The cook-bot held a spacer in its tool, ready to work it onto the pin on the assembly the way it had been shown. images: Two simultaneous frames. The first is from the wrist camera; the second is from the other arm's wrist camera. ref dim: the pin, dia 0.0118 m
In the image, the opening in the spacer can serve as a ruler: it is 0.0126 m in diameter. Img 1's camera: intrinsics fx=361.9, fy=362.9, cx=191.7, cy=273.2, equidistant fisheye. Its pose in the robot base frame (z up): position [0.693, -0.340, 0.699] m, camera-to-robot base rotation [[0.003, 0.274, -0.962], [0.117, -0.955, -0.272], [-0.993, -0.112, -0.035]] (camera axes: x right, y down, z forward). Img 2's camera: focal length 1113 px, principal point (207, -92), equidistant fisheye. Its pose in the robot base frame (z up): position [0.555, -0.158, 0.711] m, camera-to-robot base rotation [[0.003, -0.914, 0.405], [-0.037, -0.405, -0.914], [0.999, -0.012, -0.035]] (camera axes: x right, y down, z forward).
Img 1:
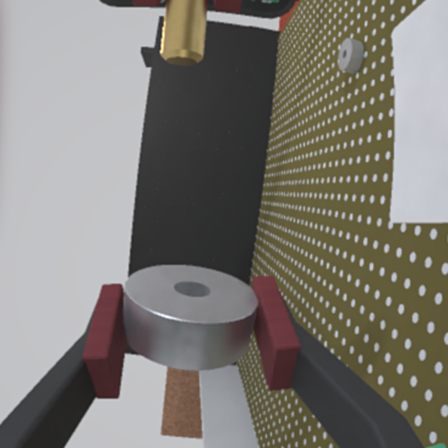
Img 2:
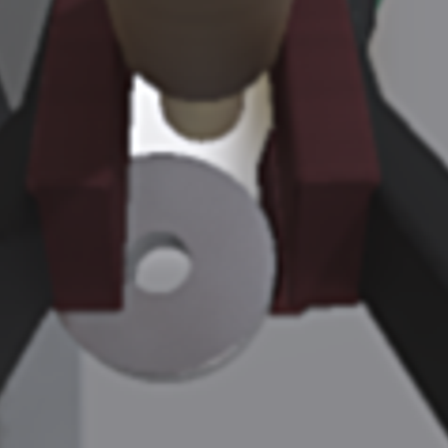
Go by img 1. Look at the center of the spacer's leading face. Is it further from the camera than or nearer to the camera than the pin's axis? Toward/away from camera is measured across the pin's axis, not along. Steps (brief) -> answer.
Img 1: leading end at (192, 288), pin at (181, 61)
Img 2: leading end at (158, 261), pin at (201, 104)
Let g be the gap along the axis, d the offset away from img 1's camera, and s the offset to the right in img 1
s ≈ 8.9 mm
In img 1 it looks 70.8 mm out along the axis: 0.95 g + 0.3 d - 0.01 s = 70.8
In img 2 it looks 30.9 mm out along the axis: 0.24 g + 0.97 d - 0.02 s = 30.9
Solving: g = 70.0 mm, d = 14.7 mm
Final answer: Further

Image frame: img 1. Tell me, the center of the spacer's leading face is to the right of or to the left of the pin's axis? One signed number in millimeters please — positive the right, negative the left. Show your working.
Leading end at (192, 288), pin at (181, 61)
Gap along the axis ≈ 69.8 mm
Pushed straight on, it lands at (210, 77)
Its miss has a component of 30.0 px to the right
Scale that way ≈ 3.39 px/mm
Offset = 30.0 / 3.39 = 8.8 mm
Final answer: 8.8

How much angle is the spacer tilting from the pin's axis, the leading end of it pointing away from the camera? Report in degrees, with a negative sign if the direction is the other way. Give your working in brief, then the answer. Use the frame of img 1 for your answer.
If it were straight, the spacer would be seen about 108° from end-on
It's seen about 113° from end-on
Its rear end leans 113 - 108 = 5° further from the camera, so its leading end points nearer to the camera
Final answer: -5
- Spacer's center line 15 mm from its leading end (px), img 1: (187, 327)
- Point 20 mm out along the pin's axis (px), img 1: (175, 129)
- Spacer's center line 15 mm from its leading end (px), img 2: (164, 275)
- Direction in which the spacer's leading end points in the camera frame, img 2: [-0.05, -0.49, -0.87]
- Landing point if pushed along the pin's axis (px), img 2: (136, 209)

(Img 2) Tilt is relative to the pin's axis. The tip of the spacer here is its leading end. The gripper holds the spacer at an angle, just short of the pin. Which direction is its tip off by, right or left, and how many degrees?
Left, 3 degrees

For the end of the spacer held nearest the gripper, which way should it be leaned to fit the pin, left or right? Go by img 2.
left
